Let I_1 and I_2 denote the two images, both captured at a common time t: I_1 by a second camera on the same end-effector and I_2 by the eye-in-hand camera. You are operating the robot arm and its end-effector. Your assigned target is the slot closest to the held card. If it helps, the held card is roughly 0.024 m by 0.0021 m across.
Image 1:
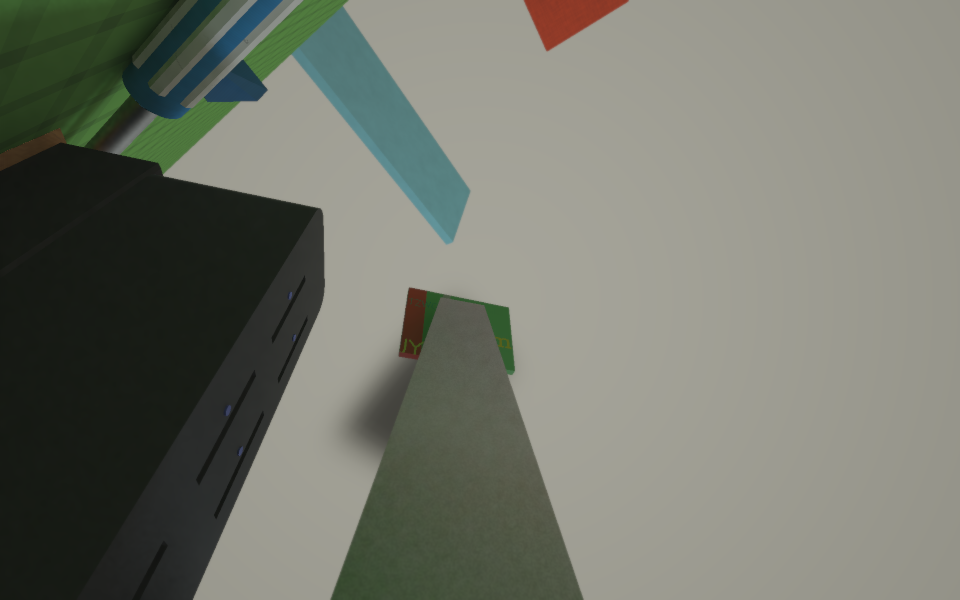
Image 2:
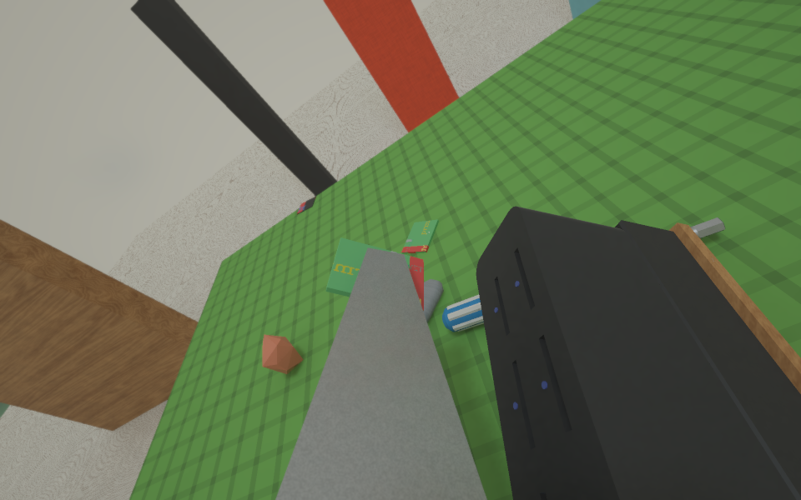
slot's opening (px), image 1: (290, 306)
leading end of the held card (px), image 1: (403, 319)
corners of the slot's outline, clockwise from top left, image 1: (305, 274), (305, 281), (272, 344), (271, 337)
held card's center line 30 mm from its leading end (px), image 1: (504, 338)
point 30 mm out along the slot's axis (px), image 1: (404, 325)
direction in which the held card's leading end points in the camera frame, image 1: [-0.95, -0.20, -0.23]
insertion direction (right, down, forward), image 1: [-0.97, -0.18, -0.15]
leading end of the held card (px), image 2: (422, 285)
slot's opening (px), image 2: (501, 304)
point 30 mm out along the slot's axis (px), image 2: (421, 290)
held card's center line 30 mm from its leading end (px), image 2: (339, 263)
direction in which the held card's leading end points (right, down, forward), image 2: [0.95, 0.26, 0.17]
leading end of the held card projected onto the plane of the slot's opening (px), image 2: (500, 298)
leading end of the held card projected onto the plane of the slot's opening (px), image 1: (293, 300)
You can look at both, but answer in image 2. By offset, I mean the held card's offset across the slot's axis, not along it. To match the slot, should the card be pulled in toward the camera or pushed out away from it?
Pulled in
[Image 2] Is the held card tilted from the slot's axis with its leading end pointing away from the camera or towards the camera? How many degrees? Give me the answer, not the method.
away, 1°
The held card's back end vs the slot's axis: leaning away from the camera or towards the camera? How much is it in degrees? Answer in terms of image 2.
towards, 1°
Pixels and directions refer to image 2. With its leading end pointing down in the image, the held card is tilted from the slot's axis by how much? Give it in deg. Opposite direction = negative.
4
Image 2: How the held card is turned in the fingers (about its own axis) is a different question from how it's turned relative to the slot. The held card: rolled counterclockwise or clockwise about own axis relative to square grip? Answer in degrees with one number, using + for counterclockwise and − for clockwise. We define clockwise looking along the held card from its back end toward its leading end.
1
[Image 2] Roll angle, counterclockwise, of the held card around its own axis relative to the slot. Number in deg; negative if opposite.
4
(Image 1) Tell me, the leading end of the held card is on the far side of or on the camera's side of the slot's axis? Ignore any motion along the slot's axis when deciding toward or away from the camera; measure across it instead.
far side
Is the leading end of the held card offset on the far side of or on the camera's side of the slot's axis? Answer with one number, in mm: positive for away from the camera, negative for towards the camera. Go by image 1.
2
